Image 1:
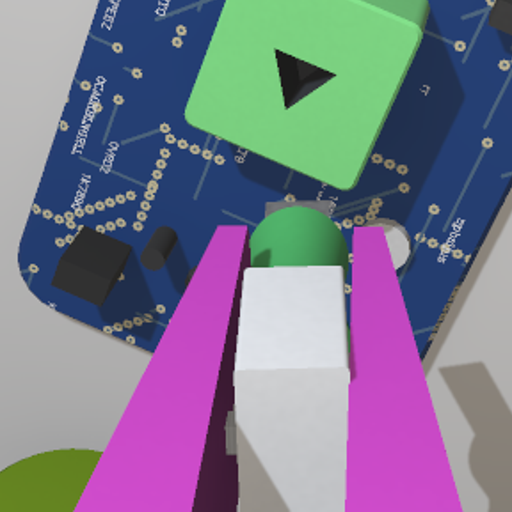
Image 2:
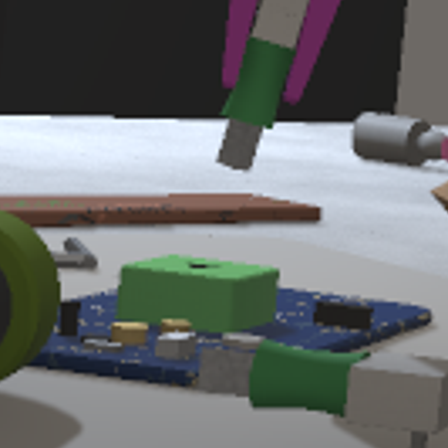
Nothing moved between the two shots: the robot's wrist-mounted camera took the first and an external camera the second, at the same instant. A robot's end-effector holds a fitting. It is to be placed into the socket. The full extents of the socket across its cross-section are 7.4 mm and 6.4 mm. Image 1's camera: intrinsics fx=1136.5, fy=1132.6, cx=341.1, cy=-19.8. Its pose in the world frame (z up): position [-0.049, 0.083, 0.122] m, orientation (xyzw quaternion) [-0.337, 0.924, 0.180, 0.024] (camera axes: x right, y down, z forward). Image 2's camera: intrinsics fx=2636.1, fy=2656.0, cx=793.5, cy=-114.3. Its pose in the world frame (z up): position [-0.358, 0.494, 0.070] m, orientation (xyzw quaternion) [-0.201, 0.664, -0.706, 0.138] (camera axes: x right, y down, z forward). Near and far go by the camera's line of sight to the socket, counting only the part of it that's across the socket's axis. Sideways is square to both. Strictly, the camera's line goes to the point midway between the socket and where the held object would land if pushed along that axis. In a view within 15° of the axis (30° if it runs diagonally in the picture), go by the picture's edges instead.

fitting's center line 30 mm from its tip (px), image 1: (295, 426)
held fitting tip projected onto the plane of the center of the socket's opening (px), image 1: (330, 134)
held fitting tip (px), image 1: (298, 216)
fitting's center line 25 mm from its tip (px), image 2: (277, 25)
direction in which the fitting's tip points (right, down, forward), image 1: [-0.03, -0.29, 0.96]
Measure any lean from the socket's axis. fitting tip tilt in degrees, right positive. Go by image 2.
-11
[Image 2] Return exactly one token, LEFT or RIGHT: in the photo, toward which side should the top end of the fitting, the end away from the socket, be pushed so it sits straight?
LEFT
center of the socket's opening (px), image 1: (298, 77)
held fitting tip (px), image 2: (232, 167)
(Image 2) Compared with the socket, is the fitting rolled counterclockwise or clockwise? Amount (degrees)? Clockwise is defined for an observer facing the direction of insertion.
counterclockwise, 22°
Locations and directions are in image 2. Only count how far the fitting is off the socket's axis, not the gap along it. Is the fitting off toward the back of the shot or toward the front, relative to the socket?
Toward the front
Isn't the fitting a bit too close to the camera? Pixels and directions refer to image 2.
Yes
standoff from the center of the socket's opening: 17.7 mm
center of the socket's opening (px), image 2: (201, 266)
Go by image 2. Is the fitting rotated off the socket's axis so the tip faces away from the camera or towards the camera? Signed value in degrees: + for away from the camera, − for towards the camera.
-2
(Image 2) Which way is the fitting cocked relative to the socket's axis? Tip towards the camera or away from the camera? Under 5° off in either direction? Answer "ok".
ok
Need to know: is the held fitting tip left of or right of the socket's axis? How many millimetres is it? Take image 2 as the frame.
right, 3.4 mm
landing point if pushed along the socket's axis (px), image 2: (221, 273)
